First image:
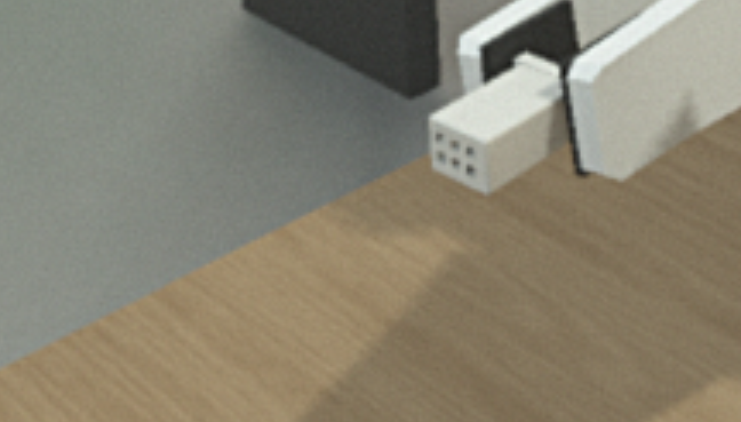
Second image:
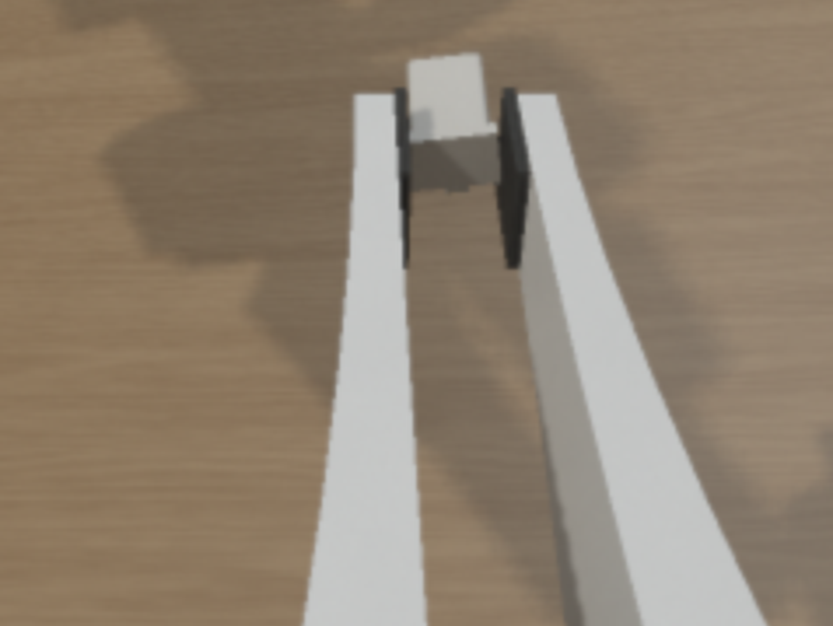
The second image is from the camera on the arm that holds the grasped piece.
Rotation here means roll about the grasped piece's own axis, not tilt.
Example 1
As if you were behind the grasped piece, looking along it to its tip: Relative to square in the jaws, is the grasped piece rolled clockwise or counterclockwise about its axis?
counterclockwise
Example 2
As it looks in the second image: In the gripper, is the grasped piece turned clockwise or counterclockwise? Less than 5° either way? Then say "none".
counterclockwise
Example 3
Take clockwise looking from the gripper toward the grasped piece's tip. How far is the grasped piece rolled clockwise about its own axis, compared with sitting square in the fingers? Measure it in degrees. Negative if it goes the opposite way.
-9
